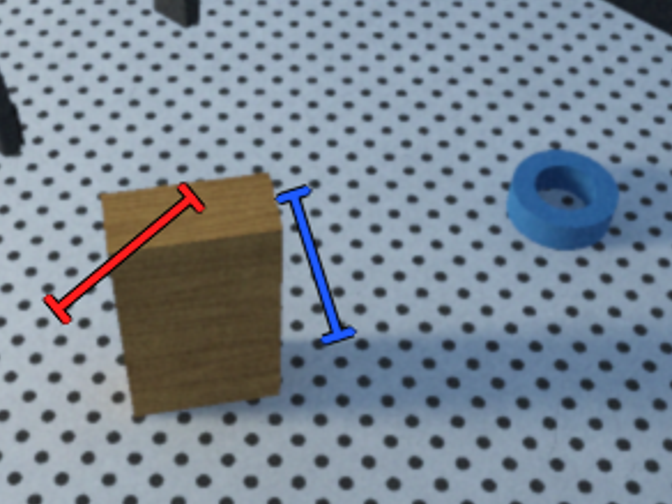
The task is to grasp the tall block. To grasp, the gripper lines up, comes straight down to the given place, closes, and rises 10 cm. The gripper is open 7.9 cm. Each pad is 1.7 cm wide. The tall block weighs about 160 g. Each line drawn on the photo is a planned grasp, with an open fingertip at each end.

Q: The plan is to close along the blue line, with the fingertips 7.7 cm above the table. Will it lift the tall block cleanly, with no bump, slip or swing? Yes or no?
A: No
